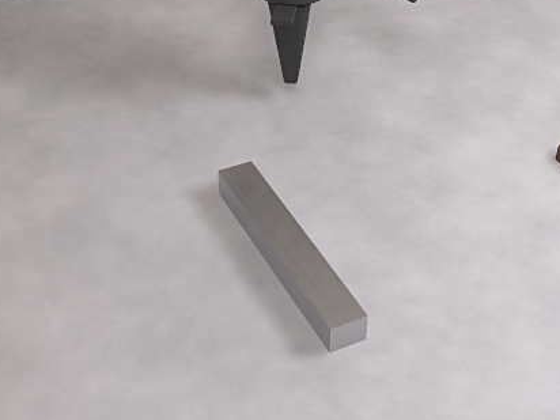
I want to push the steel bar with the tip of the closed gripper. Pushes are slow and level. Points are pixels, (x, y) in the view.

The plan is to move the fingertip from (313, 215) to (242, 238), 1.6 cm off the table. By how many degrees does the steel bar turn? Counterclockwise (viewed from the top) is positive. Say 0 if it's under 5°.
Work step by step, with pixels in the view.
In the view, it goes mostly left.
The center of mass is at (287, 250).
The push's line passes above the center of mass.
Pushing left, above the center of mass, turns it counterclockwise.
Answer: 28
